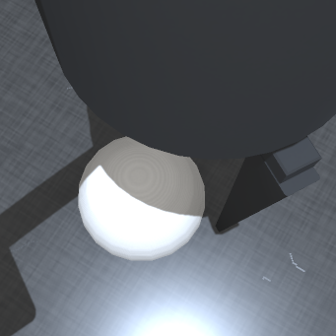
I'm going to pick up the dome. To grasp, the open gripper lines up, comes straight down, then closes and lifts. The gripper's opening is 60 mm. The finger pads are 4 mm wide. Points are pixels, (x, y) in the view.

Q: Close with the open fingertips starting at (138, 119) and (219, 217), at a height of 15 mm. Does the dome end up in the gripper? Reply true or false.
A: false
